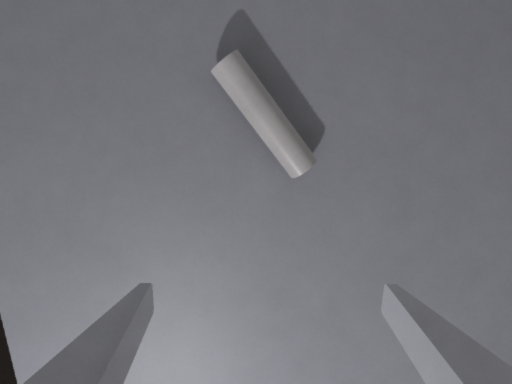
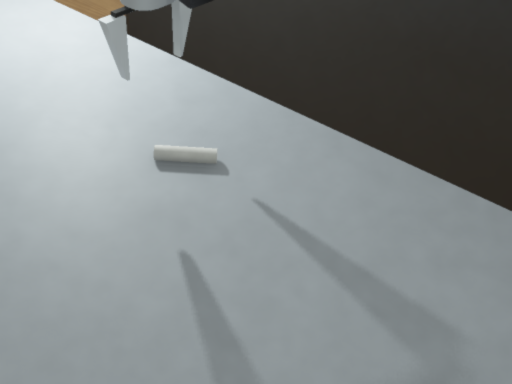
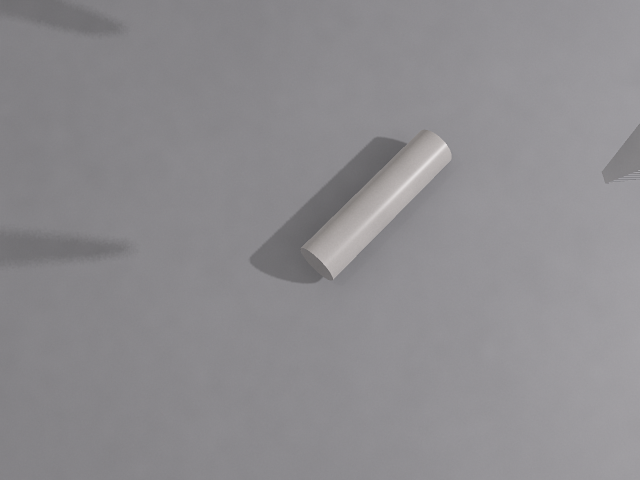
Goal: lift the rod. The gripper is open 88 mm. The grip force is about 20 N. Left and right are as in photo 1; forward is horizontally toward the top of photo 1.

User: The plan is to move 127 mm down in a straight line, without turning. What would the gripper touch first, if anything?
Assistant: The table
